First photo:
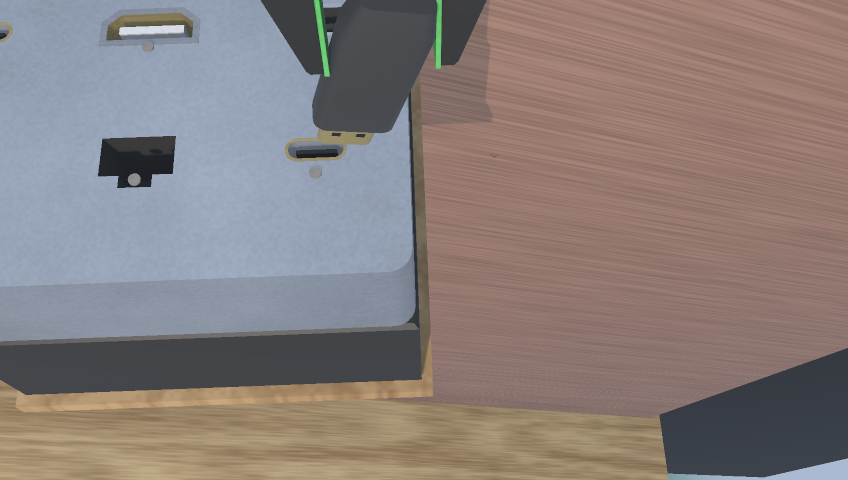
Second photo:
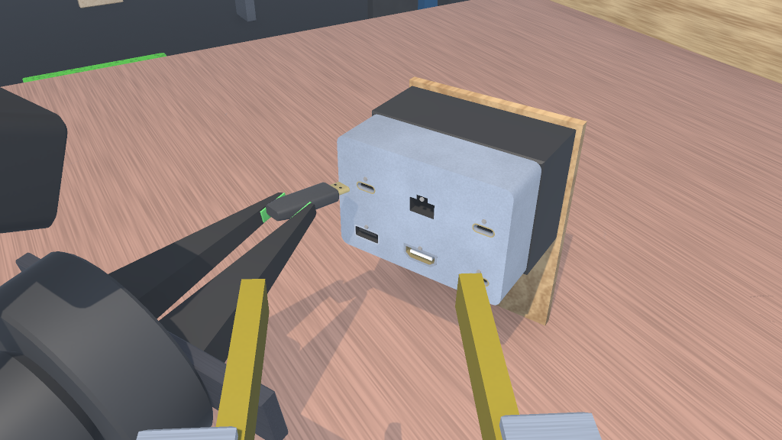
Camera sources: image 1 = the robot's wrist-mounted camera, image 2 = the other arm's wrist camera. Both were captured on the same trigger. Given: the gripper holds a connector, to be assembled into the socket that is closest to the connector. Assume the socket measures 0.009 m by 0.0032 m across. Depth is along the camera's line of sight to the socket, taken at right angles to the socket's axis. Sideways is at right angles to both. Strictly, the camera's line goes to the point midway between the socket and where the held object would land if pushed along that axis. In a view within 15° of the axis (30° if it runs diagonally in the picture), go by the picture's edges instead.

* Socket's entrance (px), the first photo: (315,149)
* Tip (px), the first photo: (344,137)
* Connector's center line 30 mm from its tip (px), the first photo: (386,27)
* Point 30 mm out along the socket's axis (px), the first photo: (288,36)
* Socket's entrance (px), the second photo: (365,187)
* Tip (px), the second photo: (344,186)
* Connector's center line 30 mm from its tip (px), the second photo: (285,208)
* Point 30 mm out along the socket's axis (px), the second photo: (322,219)
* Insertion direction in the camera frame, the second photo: [0.56, -0.47, 0.69]
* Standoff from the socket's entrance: 8.5 mm
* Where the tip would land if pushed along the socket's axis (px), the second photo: (355,178)
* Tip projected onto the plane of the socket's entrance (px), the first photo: (348,164)
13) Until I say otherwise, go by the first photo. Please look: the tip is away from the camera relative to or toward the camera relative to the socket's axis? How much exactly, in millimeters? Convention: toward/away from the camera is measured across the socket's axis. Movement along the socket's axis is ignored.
Toward, 3.9 mm
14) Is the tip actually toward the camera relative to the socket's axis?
Yes
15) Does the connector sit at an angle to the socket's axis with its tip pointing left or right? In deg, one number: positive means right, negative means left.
-14.2
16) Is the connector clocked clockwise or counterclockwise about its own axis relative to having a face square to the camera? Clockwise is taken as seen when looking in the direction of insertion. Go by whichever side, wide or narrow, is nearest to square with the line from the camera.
Counterclockwise
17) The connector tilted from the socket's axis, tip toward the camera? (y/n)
No
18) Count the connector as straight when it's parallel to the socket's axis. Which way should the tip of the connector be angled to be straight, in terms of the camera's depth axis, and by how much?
Toward the camera, 6.2°
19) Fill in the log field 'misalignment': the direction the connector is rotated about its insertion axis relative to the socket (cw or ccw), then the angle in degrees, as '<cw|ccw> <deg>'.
ccw 2.9
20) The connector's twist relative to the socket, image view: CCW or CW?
CCW
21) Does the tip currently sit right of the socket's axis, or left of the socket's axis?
Right
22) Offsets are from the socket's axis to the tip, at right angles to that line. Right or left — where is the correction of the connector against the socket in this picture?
Left
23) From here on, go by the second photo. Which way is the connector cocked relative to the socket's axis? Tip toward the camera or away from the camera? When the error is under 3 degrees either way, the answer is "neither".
Toward
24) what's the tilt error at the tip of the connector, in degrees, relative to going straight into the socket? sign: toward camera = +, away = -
+8.4°
